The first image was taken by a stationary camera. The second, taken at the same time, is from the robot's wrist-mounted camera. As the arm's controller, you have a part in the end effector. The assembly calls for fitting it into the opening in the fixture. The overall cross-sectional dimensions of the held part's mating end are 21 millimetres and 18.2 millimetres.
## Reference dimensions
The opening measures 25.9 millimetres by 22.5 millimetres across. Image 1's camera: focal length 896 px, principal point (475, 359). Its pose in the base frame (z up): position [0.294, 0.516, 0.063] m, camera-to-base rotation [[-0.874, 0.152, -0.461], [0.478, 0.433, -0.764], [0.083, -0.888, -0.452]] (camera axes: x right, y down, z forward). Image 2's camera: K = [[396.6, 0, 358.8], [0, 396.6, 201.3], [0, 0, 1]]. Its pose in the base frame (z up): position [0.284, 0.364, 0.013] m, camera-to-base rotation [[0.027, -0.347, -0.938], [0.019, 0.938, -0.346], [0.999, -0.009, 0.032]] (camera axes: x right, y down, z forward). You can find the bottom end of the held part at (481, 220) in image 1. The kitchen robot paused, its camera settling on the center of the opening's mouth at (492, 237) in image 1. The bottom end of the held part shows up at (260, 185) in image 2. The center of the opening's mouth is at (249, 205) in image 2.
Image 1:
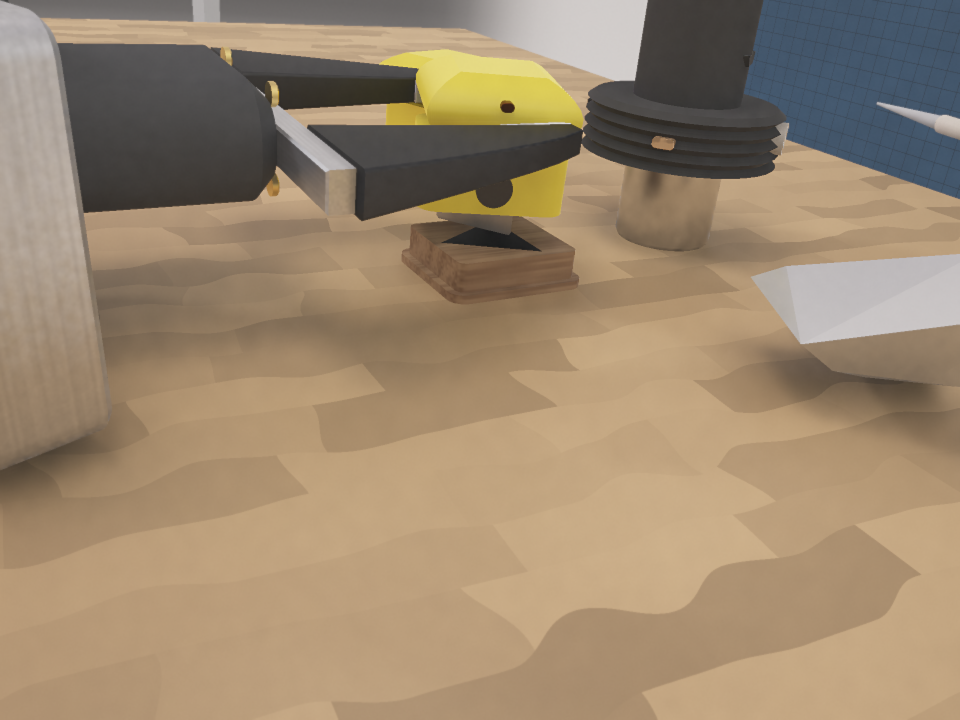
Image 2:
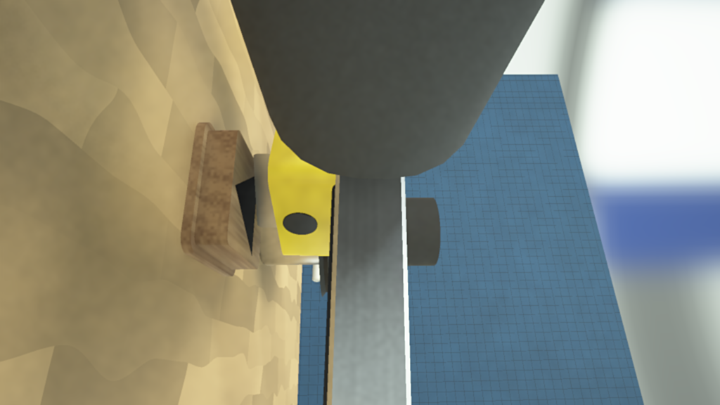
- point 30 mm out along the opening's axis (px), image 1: (503, 121)
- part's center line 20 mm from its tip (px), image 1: (489, 145)
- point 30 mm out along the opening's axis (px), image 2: (355, 204)
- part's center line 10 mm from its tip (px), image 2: (295, 186)
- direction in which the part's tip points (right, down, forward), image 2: [-1.00, -0.02, -0.02]
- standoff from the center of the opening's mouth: 2.6 mm
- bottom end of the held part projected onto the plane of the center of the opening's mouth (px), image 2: (250, 185)
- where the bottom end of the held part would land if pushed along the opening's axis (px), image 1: (480, 229)
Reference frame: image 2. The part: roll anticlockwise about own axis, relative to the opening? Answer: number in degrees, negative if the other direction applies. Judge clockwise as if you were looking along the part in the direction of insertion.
-21.2
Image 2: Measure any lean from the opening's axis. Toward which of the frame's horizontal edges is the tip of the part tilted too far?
Toward the top edge
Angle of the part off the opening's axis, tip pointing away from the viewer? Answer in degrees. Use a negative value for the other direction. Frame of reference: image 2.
+0.7
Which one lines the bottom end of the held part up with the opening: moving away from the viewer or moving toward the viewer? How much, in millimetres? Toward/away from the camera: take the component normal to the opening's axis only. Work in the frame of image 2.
2.3 mm toward
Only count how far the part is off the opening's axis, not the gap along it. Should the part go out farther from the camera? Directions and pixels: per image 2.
No
